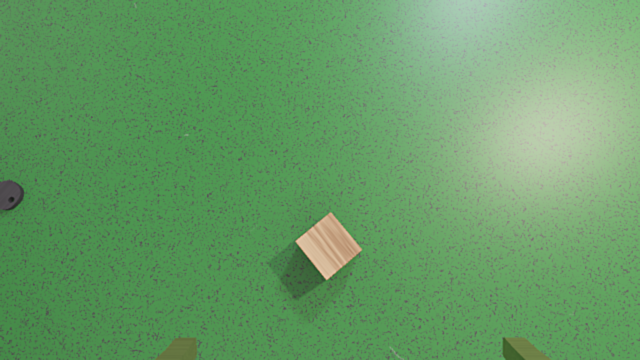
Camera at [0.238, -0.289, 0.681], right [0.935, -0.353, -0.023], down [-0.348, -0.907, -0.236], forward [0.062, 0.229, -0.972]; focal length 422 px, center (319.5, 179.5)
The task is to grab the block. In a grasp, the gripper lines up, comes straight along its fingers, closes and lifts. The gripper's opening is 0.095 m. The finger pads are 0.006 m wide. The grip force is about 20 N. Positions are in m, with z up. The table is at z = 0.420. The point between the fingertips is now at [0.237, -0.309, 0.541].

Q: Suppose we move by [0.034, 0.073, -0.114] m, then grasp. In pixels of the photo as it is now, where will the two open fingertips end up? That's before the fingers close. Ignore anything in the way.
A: [271, 181] and [425, 179]

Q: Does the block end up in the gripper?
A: No.
